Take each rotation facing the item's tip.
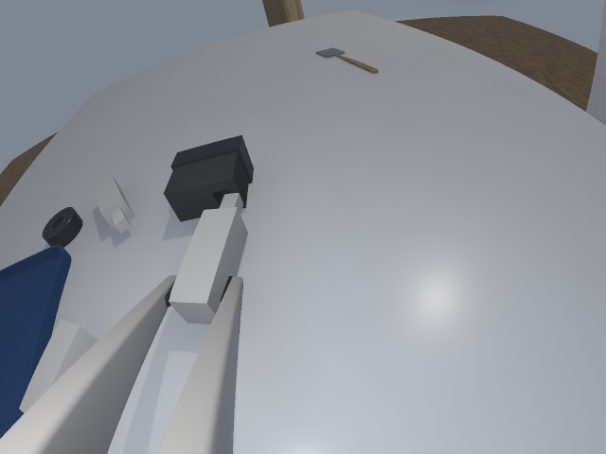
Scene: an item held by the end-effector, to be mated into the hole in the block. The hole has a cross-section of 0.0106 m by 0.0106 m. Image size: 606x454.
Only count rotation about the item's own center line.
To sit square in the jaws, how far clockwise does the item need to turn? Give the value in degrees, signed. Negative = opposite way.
-11
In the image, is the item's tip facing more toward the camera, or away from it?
away
